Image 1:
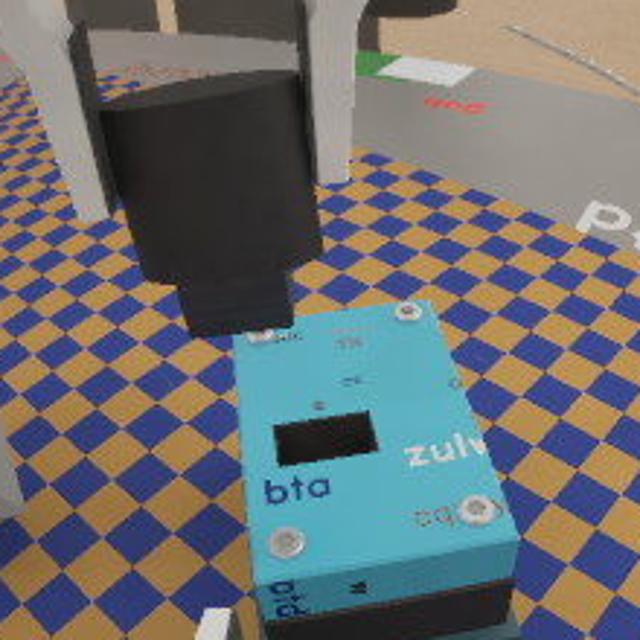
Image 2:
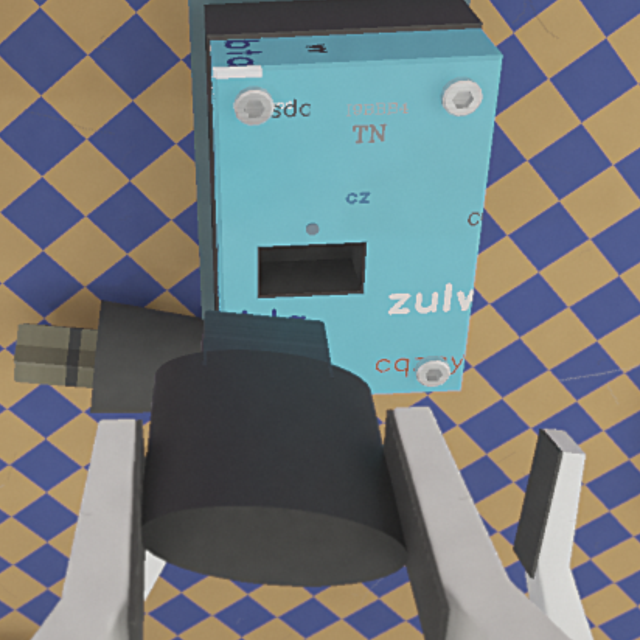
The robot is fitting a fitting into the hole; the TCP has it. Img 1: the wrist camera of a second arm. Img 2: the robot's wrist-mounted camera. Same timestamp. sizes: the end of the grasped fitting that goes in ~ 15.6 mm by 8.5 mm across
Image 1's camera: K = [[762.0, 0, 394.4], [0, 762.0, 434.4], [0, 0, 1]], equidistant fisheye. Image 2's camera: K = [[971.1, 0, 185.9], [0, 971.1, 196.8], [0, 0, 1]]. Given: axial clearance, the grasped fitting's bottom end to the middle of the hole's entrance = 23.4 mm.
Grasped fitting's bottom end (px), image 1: (244, 318)
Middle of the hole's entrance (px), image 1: (324, 438)
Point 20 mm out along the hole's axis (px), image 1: (314, 347)
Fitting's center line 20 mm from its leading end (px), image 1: (217, 198)
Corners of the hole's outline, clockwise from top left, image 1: (274, 426), (367, 412), (377, 450), (279, 465)
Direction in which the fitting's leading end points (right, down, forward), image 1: [0.07, 0.72, 0.69]
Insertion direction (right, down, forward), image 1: [0.01, 0.68, 0.73]
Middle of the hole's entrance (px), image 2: (311, 270)
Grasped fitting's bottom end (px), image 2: (260, 341)
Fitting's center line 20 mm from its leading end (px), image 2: (266, 440)
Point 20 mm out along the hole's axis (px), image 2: (329, 351)
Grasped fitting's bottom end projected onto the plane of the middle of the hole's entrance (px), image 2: (248, 245)
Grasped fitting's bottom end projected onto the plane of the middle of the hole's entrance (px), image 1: (264, 425)
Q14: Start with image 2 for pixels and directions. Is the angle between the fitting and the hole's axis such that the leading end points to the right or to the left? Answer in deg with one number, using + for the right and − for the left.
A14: 2.0
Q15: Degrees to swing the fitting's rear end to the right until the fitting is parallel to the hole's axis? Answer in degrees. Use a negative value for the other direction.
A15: 2.0
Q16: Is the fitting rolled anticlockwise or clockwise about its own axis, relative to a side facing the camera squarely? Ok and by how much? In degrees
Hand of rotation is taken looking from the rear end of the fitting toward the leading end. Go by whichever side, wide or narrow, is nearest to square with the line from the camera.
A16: 9.6° clockwise
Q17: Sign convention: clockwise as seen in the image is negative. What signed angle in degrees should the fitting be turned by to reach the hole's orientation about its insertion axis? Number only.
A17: 7.3
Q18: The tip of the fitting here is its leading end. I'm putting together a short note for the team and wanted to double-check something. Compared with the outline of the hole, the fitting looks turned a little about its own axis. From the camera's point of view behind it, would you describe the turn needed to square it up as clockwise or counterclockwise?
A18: Counterclockwise
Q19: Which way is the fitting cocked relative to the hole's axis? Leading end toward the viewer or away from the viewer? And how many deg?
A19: 4.6° away
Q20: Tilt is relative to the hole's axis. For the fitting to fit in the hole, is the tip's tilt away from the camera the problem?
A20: Yes
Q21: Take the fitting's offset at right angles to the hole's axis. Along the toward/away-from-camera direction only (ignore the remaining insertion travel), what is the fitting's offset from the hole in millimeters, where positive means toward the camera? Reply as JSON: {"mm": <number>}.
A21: {"mm": 6.5}
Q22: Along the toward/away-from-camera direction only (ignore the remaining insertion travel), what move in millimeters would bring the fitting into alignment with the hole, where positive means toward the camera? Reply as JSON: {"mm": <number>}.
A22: {"mm": -6.5}
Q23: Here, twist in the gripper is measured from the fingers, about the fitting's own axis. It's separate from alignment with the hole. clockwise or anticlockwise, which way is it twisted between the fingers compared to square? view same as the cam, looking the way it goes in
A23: clockwise
